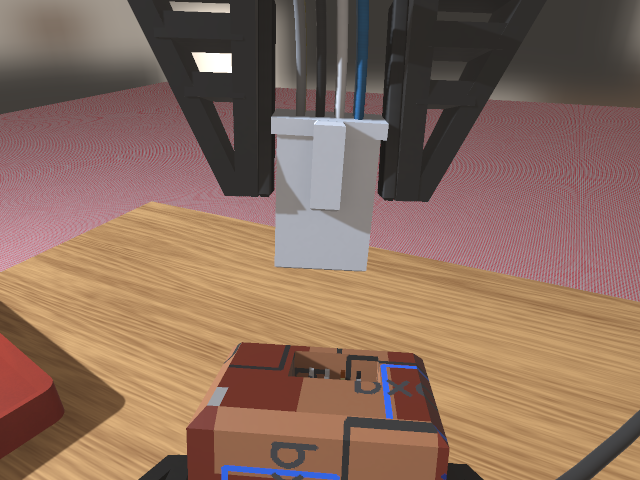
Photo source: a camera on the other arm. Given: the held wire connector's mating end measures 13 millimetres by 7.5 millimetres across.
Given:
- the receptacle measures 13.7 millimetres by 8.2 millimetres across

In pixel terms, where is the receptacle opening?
(335, 365)

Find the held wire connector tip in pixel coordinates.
(320, 258)

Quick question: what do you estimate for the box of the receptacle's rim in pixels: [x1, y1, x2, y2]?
[287, 350, 380, 382]

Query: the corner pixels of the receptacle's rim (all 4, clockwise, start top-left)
(294, 350), (378, 356), (380, 382), (287, 376)

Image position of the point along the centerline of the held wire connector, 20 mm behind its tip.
(328, 122)

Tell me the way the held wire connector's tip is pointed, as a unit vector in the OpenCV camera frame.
[-0.06, 0.91, 0.40]

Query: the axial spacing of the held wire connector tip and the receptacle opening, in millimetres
16.9 mm

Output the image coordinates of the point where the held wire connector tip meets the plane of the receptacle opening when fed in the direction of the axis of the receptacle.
(316, 362)

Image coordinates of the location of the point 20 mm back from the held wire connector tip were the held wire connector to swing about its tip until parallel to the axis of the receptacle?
(324, 120)

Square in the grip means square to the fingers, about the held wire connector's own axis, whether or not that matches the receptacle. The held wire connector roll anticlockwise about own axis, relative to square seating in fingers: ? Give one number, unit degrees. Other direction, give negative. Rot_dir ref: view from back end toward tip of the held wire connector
-0.1

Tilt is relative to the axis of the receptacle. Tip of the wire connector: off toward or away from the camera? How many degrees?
Away, 10.8°

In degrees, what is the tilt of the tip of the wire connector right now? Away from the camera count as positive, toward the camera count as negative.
+10.8°

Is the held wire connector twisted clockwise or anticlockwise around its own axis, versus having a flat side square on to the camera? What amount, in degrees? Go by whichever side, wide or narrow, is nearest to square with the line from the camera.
Anticlockwise, 1.8°

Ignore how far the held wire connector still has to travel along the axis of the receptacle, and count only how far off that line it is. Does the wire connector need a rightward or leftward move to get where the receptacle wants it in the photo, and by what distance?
Rightward, 2.9 mm

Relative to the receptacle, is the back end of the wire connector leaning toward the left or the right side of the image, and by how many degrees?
Toward the right side, 1.8 degrees

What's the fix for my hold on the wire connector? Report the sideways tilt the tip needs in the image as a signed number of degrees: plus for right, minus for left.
1.8°

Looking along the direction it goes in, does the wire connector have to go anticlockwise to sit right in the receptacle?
No

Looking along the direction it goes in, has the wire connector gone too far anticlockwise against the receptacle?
Yes

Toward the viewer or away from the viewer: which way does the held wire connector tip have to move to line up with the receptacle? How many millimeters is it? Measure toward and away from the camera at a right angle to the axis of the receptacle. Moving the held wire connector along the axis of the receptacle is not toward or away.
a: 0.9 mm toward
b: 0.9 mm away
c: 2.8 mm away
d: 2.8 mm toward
a

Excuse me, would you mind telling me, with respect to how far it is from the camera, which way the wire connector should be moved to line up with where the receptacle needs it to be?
Nearer the camera

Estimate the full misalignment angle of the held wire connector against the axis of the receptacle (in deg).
10.9°
